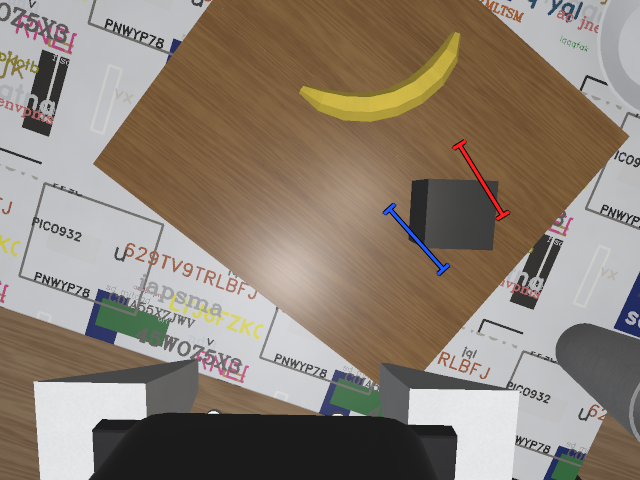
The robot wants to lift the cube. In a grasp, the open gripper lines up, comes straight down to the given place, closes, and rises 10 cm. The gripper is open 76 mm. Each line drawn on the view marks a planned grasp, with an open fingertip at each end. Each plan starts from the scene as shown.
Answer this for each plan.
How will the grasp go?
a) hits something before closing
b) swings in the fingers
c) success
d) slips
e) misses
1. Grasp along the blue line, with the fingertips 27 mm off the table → d
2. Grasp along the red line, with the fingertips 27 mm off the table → d
